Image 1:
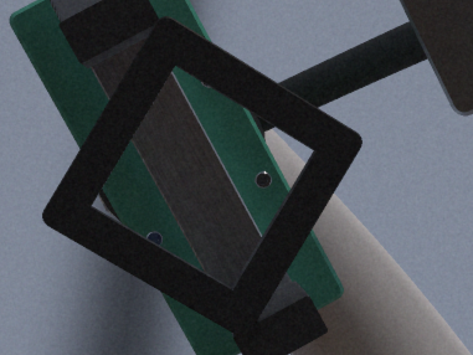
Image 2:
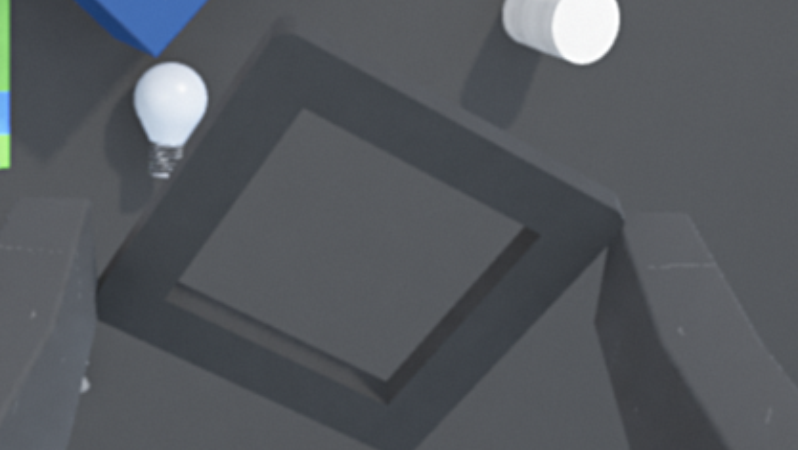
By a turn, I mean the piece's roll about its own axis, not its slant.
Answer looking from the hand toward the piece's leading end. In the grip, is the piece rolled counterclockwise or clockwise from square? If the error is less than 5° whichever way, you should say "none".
Clockwise
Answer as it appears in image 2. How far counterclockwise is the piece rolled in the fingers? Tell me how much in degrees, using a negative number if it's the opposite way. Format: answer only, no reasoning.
-30.4
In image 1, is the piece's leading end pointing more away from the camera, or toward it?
Toward
